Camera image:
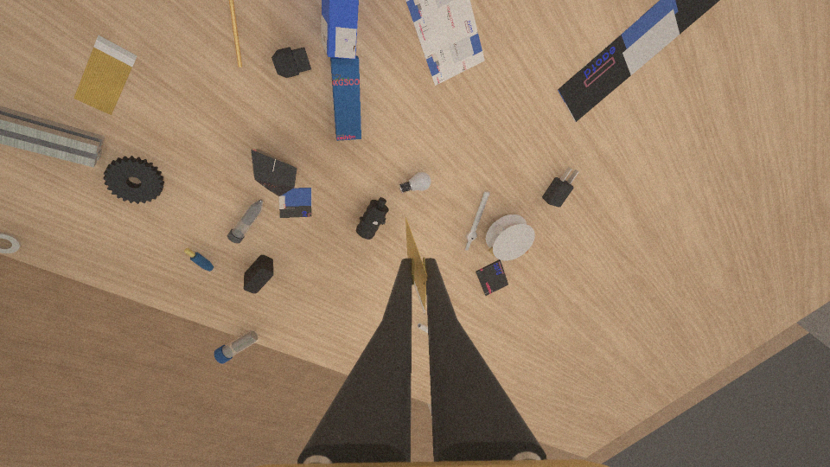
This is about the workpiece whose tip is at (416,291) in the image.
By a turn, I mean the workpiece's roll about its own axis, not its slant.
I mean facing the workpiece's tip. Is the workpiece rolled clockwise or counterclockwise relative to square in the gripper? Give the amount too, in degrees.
Clockwise, 18 degrees
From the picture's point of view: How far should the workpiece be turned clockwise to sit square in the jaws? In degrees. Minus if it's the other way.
18
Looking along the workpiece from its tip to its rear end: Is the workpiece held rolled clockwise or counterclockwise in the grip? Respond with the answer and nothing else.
Clockwise
